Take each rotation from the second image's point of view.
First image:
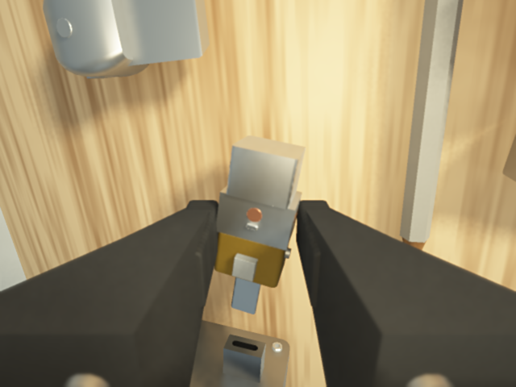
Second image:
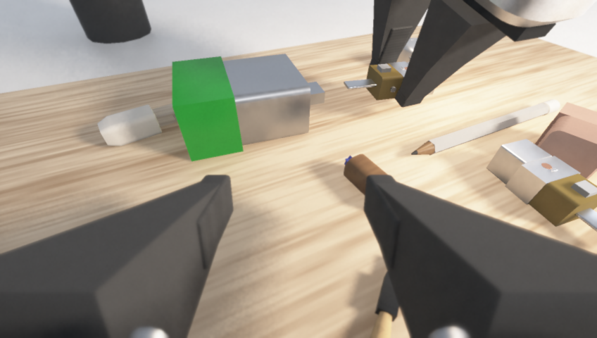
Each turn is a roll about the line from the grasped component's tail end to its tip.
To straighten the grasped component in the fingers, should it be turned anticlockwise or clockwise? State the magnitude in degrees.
15° clockwise

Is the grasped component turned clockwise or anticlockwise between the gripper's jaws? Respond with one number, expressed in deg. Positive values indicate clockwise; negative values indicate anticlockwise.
-15
